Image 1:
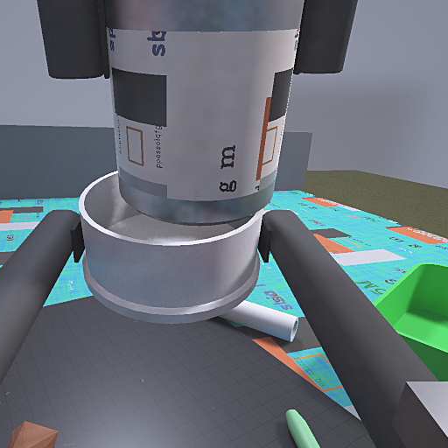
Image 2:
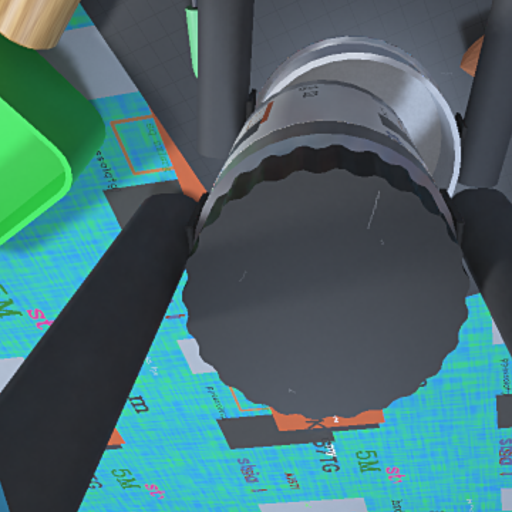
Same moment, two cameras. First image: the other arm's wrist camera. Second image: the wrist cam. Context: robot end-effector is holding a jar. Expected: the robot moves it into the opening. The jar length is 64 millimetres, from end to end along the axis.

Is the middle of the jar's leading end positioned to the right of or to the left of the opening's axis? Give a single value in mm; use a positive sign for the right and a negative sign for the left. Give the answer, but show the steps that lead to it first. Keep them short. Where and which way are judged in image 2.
Leading end at (324, 169), opening at (354, 163)
Gap along the axis ≈ 0.1 mm
Pushed straight in, it lands at (324, 169)
Its miss has a component of 30.2 px to the left
Scale that way ≈ 4.1 px/mm
Offset = 30.2 / 4.1 = 7.4 mm
Answer: -7.4
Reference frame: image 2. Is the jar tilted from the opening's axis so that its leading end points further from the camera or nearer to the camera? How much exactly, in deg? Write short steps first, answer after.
Leading end at (324, 169)
50 mm back along its center line: (326, 261)
If it were straight, that would be at (326, 261)
The difference has a component of 0.0 px further from the camera
At about 5.37 px/mm, that's 0.0 / 5.37 = 0.0 mm
Its tail end leans asin(0.0 / 50) = 0° that way
Answer: 0°
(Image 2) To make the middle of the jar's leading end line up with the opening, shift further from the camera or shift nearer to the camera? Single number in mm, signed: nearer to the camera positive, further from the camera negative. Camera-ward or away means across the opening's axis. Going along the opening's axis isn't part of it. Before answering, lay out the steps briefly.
Image 2: leading end at (324, 169), opening at (354, 163)
Image 1: leading end at (195, 191), opening at (171, 195)
Let g be the gap along the axis, d the offset away from image 2's camera, and s the offset to the right in image 2
s ≈ -7.4 mm
In image 2 it looks 0.3 mm out along the axis: 0.3 g + 0.95 d + 0.08 s = 0.3
In image 1 it looks 1.2 mm out along the axis: 0.9 g + 0.42 d - 0.09 s = 1.2
Solving: g = 0.2 mm, d = 0.9 mm
Answer: 0.9
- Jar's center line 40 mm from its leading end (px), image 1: (201, 36)
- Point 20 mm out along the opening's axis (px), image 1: (171, 125)
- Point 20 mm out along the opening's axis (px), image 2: (358, 190)
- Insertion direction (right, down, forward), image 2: [-0.02, -0.40, 0.92]
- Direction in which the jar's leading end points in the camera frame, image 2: [-0.02, -0.40, 0.92]
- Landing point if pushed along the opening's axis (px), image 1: (195, 192)
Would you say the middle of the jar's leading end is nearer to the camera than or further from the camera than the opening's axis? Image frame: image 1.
Further
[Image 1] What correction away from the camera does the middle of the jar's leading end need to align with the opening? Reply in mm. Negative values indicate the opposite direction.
-2.7
